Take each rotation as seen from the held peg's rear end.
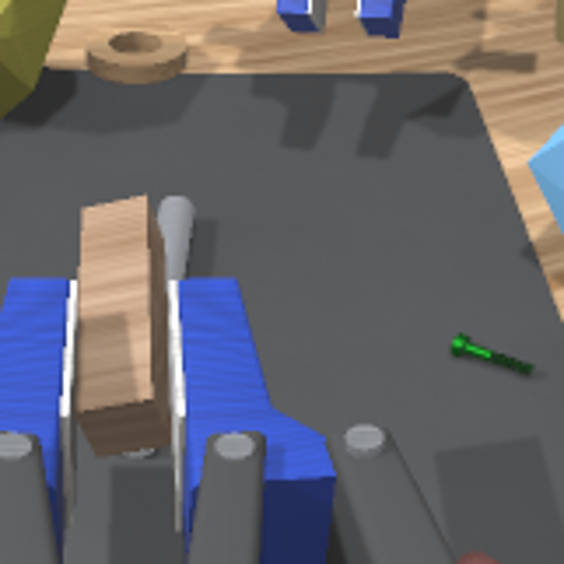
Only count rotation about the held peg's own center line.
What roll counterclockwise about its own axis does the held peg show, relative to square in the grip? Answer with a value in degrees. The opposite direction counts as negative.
17
